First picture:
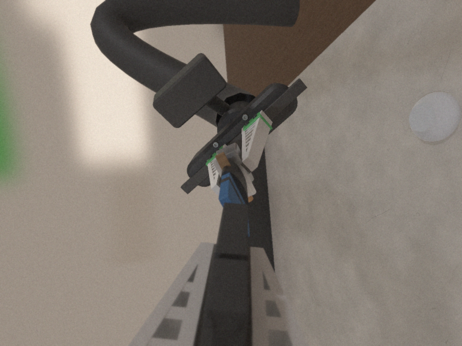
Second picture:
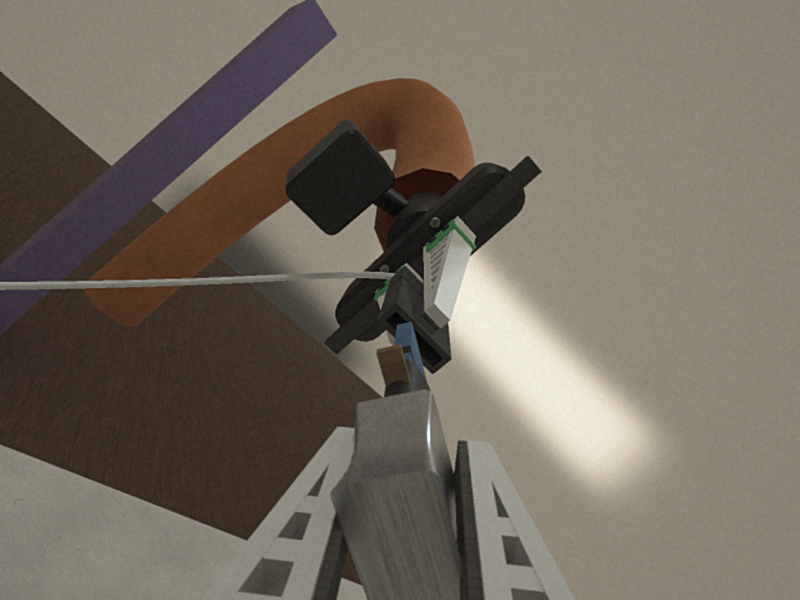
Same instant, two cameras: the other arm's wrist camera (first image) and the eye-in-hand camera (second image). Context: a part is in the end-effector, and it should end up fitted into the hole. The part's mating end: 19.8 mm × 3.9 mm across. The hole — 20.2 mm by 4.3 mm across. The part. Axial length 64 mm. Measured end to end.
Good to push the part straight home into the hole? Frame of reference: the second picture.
Not yet. Turn the part 30 deg counterclockwise, as seen from its back end. Then slide it straight in.

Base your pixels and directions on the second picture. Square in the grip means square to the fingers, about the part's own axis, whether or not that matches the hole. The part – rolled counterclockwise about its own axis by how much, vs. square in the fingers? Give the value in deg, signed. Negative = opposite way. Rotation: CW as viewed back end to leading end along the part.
18
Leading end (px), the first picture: (234, 219)
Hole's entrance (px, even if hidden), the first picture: (233, 234)
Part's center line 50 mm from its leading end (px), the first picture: (235, 174)
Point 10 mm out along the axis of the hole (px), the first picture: (234, 219)
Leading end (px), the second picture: (413, 355)
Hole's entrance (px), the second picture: (414, 339)
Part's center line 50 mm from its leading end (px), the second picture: (409, 485)
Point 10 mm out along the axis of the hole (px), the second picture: (413, 355)
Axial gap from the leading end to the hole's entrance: 10.5 mm
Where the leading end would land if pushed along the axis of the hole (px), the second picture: (414, 339)
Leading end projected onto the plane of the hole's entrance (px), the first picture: (233, 234)
